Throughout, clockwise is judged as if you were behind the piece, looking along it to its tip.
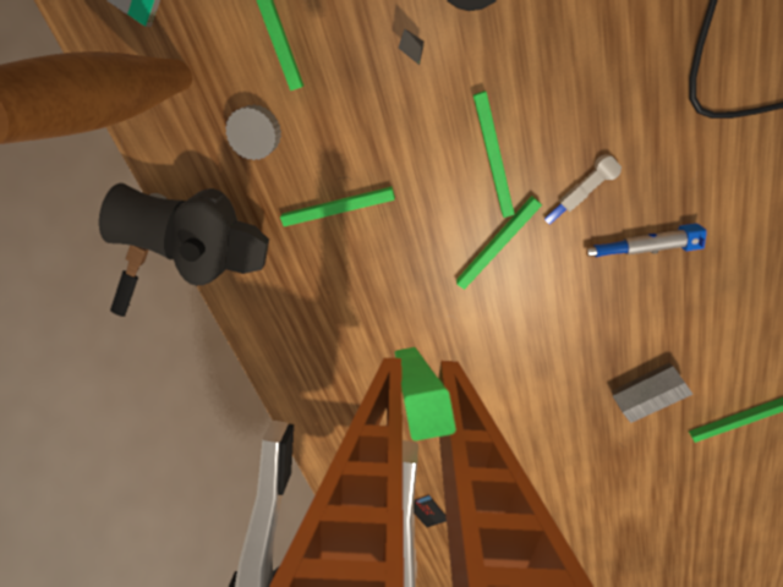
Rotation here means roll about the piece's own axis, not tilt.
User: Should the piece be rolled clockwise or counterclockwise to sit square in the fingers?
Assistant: clockwise
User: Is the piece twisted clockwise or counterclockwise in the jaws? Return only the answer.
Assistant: counterclockwise
